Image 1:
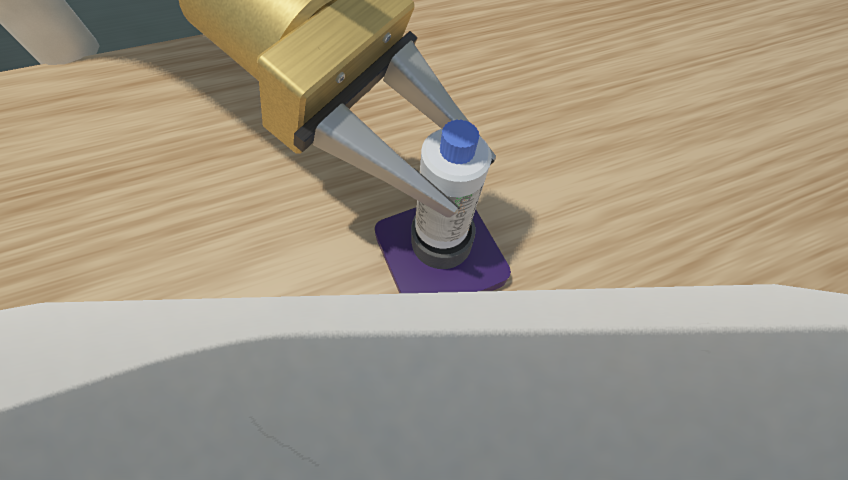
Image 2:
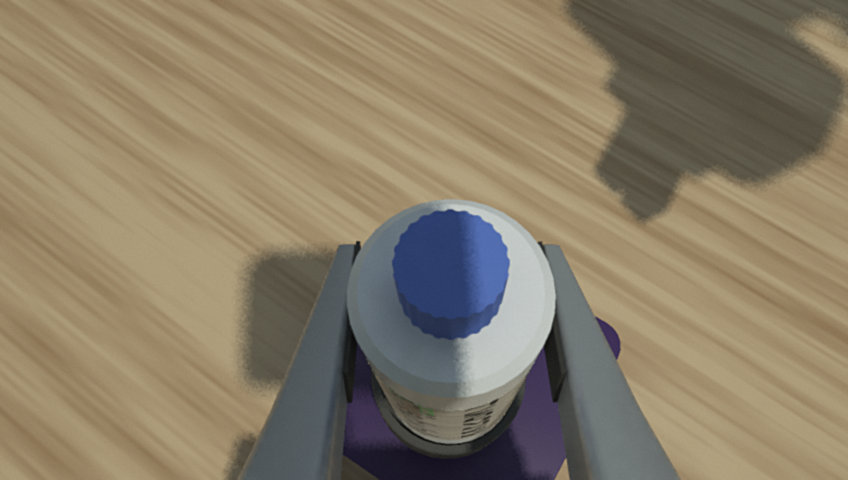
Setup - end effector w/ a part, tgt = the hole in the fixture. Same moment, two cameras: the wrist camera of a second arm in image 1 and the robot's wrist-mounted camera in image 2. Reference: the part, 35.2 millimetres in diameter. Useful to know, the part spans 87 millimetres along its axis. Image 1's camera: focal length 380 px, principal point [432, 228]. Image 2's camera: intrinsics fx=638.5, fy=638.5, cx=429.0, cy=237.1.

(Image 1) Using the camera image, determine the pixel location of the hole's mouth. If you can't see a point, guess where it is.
[443, 228]
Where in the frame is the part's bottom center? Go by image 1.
[441, 226]
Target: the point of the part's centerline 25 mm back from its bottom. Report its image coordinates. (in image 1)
[445, 205]
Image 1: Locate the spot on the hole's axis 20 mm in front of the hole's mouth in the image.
[445, 212]
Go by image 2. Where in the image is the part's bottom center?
[450, 377]
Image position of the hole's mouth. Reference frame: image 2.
[448, 373]
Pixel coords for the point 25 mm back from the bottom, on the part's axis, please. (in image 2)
[450, 356]
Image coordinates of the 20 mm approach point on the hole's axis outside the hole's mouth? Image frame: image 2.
[451, 358]
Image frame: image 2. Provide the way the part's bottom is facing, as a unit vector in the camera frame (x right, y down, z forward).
[0.03, 0.40, 0.92]
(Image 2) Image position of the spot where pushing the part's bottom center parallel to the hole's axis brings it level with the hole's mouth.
[449, 378]
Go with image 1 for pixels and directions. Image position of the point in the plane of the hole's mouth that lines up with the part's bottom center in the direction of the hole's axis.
[441, 227]
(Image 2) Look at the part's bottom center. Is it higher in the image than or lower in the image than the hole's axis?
lower
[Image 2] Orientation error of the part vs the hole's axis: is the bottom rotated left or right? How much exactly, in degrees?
right, 2 degrees
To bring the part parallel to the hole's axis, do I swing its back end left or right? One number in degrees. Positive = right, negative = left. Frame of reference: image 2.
2
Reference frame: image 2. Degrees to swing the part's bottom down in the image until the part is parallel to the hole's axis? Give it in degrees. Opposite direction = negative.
-1
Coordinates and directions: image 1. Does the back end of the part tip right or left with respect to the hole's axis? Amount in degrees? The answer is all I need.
right, 2 degrees
